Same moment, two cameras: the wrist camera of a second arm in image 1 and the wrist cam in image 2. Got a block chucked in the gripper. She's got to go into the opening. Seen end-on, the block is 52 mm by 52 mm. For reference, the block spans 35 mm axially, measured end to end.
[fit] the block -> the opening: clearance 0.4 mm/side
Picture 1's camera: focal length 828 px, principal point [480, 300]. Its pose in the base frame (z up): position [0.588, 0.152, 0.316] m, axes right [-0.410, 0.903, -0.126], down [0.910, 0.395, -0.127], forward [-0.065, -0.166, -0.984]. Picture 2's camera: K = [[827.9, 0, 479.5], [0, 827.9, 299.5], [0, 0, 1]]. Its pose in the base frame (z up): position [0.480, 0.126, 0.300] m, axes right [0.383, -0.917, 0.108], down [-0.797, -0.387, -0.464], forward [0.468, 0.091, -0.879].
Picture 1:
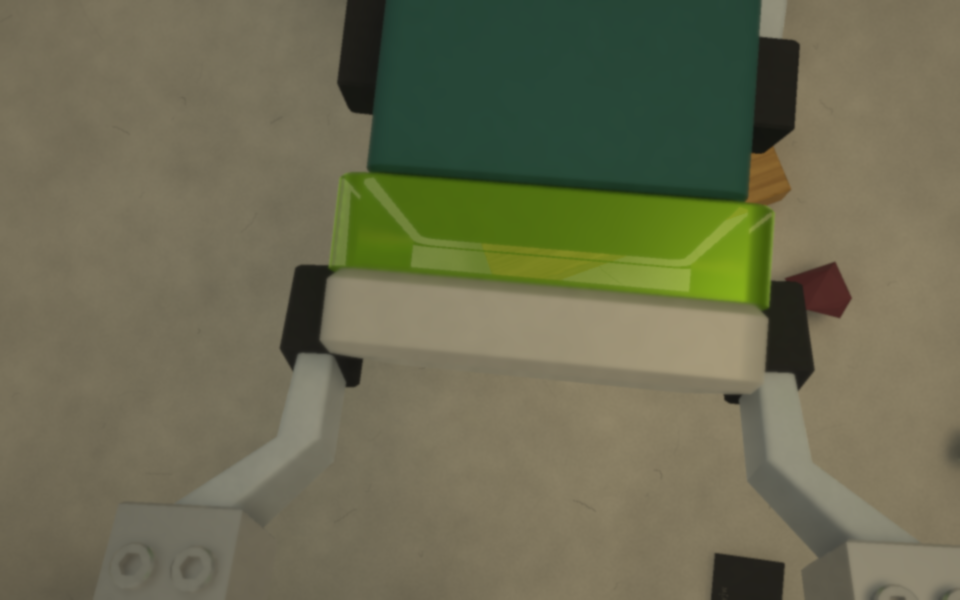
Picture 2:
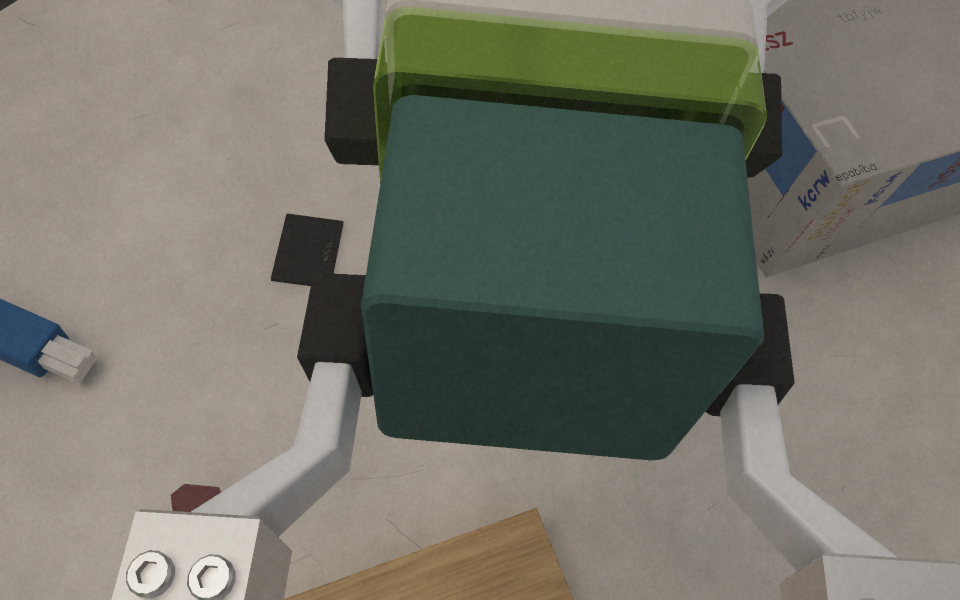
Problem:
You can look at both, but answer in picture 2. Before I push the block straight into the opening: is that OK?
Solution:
Yes. It's lined up and straight, so guide it straight in.
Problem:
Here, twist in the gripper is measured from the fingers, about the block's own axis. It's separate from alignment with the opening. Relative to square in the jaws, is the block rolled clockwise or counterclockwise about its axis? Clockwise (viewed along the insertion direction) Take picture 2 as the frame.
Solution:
clockwise
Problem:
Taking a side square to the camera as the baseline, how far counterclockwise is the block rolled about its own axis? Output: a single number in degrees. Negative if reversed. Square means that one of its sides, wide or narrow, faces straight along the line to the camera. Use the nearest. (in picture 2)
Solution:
-6
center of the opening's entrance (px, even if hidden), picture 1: [551, 229]
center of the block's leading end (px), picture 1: [551, 222]
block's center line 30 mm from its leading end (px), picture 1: [568, 47]
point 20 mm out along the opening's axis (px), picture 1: [562, 111]
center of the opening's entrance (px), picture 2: [547, 205]
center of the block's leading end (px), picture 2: [547, 209]
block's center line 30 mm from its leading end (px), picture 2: [541, 368]
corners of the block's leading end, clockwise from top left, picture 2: [397, 93], [742, 126], [656, 294], [404, 271]
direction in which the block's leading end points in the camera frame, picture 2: [0.07, -0.87, 0.48]
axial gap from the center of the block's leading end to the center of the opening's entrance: 1.1 mm
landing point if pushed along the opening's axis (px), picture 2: [547, 204]
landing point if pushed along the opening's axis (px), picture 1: [551, 229]
